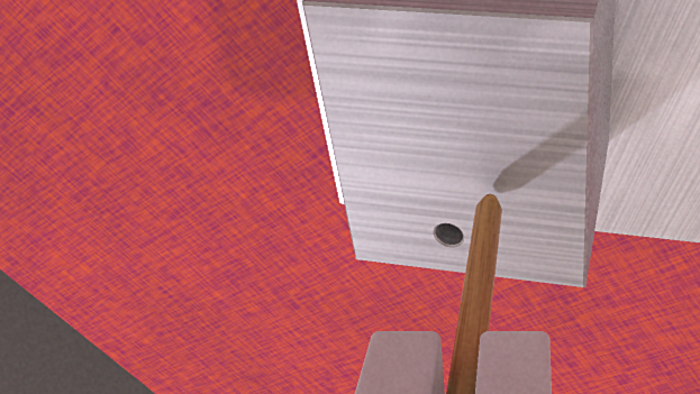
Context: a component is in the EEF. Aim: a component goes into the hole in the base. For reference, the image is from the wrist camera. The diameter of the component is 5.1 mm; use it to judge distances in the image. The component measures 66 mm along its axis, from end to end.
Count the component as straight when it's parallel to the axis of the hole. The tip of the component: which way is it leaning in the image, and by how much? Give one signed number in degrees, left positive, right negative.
8.0°
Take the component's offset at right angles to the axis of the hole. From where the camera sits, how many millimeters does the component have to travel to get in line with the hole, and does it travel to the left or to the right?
5.2 mm, to the left
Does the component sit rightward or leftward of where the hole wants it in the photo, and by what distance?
Rightward, 5.2 mm
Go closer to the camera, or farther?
Farther.
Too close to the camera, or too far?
Too close.
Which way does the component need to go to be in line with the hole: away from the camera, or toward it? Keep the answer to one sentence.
It needs to go away from the camera.
